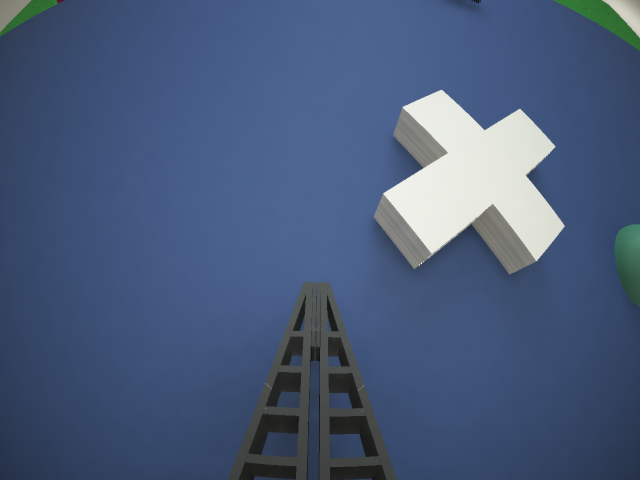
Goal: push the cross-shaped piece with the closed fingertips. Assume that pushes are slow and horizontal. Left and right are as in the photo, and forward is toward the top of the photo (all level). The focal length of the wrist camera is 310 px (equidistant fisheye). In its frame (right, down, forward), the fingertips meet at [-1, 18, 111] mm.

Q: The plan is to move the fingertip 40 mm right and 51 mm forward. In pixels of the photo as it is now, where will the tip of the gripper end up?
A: [408, 171]

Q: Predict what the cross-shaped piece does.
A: It slides, and turns clockwise by about 15° (seen from above).
